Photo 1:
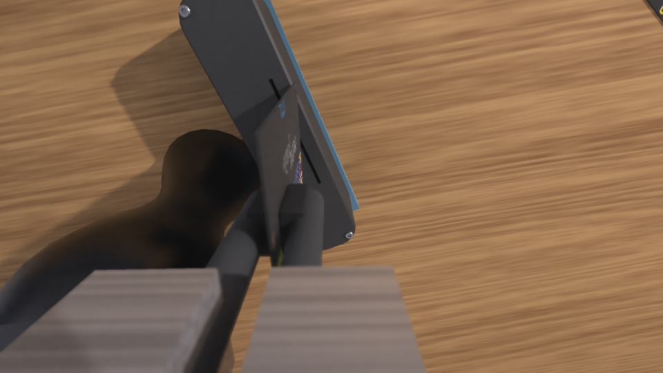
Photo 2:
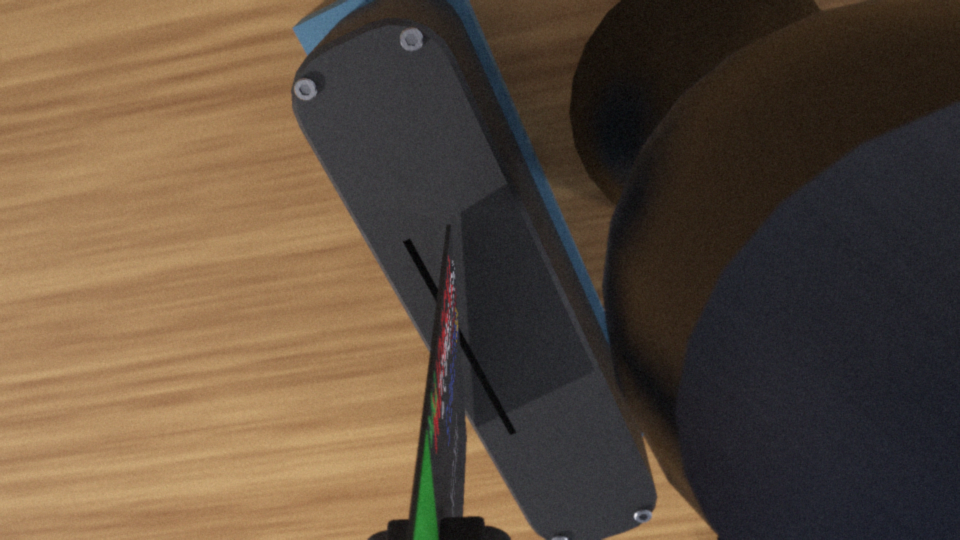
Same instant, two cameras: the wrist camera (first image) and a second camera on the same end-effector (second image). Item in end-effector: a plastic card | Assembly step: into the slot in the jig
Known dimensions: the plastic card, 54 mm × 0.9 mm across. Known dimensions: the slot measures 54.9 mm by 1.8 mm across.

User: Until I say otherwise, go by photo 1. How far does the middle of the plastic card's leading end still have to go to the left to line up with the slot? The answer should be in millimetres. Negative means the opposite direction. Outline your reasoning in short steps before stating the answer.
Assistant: Tip at [299, 141], slot at [296, 135]
Gap along the axis ≈ 1.7 mm
Pushed straight in, it lands at [299, 140]
Its miss has a component of 3.6 px to the right
Scale that way ≈ 2.11 px/mm
Offset = 3.6 / 2.11 = 1.7 mm
=> 1.7
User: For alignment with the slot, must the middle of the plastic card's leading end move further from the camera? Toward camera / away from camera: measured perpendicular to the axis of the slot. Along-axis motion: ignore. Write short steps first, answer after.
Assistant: Photo 1: tip at [299, 141], slot at [296, 135]
Photo 2: tip at [457, 338], slot at [463, 343]
Let g be the gap along the axis, d the offset away from photo 1's camera, and s the offset to the right in photo 1
s ≈ 1.7 mm
In photo 1 it looks 2.4 mm out along the axis: 0.28 g + 0.96 d - 0.02 s = 2.4
In photo 2 it looks -1.0 mm out along the axis: 0.55 g - 0.82 d - 0.15 s = -1.0
Solving: g = 1.7 mm, d = 2.0 mm
=> No
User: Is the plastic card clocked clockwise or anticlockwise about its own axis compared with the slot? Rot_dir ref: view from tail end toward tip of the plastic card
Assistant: Clockwise
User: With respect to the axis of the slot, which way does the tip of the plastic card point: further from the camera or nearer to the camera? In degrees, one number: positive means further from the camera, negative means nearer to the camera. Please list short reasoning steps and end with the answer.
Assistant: If it were straight, the plastic card would be seen about 17° from end-on
It's seen about 17° from end-on
Its tail end leans 17 - 17 = 0°
=> 0
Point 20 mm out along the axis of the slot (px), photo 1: [293, 148]
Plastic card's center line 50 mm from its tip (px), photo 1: [288, 186]
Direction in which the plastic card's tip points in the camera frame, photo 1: [-0.03, -0.43, 0.90]
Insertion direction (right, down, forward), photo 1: [-0.03, -0.43, 0.90]
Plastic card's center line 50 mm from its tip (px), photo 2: [444, 507]
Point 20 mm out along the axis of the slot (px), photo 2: [459, 399]
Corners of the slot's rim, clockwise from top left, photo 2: [403, 243], [411, 240], [515, 431], [508, 433]
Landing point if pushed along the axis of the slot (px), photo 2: [457, 334]
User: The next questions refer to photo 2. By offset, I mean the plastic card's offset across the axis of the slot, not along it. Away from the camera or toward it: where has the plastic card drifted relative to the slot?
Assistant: Toward it
